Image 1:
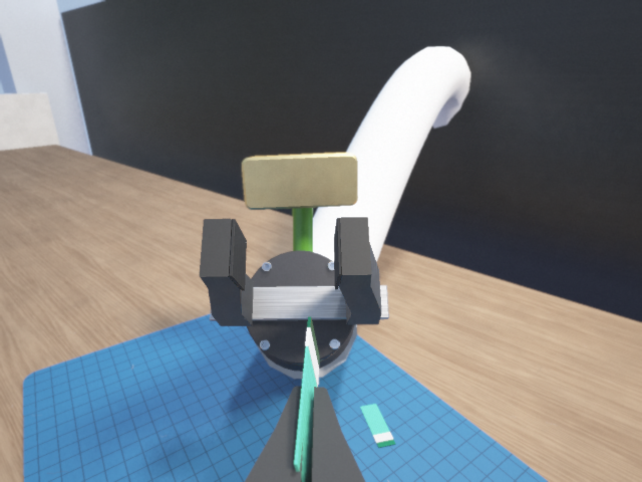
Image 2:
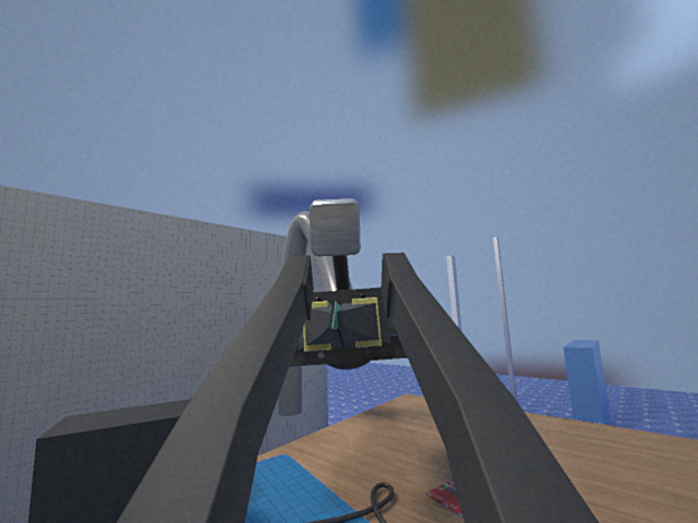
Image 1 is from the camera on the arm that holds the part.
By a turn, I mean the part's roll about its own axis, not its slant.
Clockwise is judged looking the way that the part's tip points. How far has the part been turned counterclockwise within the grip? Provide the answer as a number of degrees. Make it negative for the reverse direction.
11

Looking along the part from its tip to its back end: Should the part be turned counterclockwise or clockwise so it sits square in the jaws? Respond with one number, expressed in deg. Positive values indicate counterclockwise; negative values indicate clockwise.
11

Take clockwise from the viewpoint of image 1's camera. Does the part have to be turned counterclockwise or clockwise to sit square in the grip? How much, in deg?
11 deg clockwise
